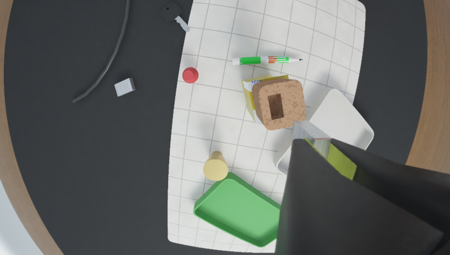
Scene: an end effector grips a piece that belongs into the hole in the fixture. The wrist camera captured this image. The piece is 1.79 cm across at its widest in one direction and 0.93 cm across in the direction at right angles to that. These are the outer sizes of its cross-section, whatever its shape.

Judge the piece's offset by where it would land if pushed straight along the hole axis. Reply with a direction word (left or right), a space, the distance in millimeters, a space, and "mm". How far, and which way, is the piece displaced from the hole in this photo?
right 5 mm
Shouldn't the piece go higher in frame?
Yes
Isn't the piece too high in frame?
No
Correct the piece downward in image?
No
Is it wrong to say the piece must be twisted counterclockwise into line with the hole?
No
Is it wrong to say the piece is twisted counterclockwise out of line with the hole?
Yes
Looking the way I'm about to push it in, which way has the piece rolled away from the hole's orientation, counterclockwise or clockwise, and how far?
Clockwise, 12.5°.
